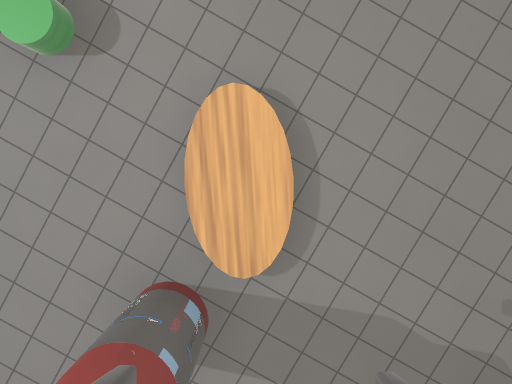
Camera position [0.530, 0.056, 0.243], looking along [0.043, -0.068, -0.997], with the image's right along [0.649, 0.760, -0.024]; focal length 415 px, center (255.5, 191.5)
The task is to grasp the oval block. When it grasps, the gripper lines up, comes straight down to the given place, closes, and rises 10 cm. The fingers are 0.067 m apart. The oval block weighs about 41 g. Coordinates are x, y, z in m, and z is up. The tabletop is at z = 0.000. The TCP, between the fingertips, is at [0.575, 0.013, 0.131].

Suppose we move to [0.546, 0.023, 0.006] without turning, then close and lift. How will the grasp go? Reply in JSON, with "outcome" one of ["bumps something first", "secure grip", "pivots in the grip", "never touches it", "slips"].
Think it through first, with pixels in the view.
Open fingertips: [182, 216] and [299, 218]
Their height above the table: 0.006 m
Way in: clear.
The fingers overlap it by 0.007 m from their tips.
Width at the pads: 0.057 m
Once gripped, the pads press on it about 15° from head-on.
Weight: about 41 g
Center of mass: [239, 181], 0.021 m horizontally from the middle of where it's gripped
The pads can hold that.
Answer: {"outcome": "secure grip"}

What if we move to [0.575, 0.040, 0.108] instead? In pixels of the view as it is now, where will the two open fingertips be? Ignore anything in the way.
[216, 292] and [419, 296]

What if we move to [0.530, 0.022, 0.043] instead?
[145, 203] and [282, 205]
